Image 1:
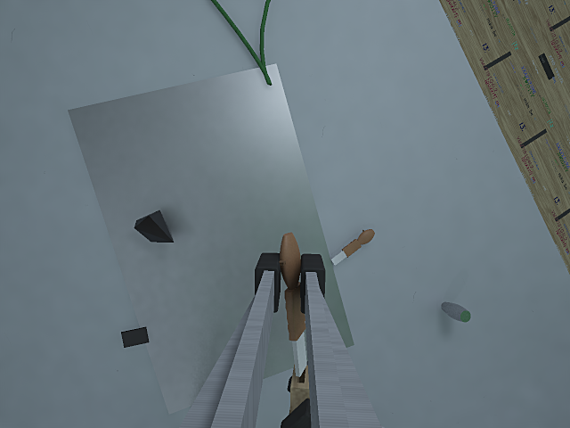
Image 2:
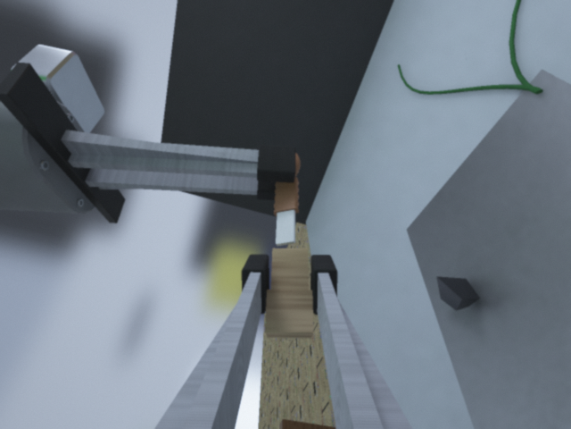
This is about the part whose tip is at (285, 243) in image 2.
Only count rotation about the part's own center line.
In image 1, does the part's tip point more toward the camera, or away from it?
away

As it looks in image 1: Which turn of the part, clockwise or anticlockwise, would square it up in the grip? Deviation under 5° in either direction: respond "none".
anticlockwise
